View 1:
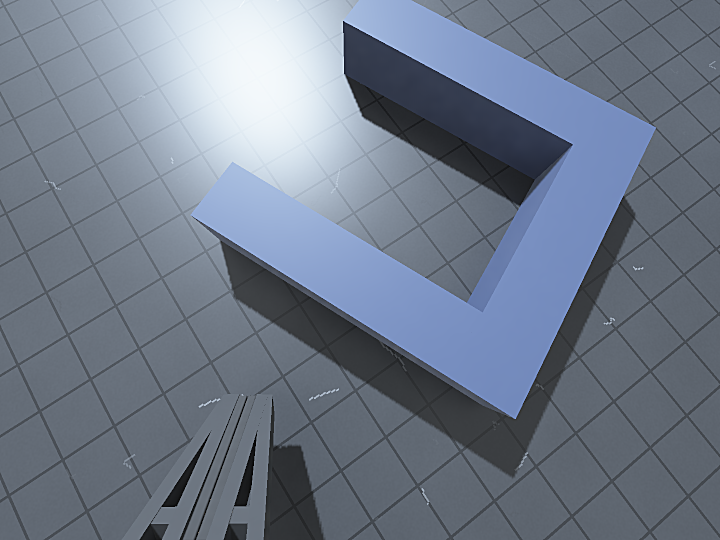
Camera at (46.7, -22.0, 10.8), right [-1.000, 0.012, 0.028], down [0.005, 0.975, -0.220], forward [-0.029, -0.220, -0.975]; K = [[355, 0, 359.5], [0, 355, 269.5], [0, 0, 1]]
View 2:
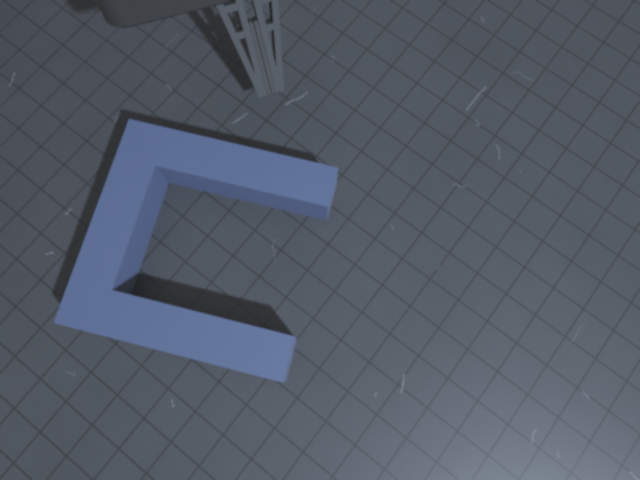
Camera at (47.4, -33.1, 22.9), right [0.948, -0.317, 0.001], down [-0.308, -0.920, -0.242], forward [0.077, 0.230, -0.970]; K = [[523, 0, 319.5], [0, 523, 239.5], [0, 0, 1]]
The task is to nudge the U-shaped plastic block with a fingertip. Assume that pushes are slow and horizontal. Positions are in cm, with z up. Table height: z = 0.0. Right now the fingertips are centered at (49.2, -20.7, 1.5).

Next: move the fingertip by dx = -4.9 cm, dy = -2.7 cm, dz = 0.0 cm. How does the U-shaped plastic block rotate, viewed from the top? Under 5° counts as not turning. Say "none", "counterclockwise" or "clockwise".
counterclockwise

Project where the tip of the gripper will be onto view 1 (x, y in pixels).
(442, 293)

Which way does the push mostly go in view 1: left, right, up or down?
right

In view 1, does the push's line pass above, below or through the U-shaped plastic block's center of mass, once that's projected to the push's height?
Below it

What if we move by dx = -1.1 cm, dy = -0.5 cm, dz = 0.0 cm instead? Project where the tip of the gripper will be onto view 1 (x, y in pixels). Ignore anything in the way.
(295, 380)

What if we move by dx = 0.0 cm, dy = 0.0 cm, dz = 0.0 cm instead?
(250, 404)

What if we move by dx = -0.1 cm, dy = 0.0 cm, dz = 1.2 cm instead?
(237, 413)
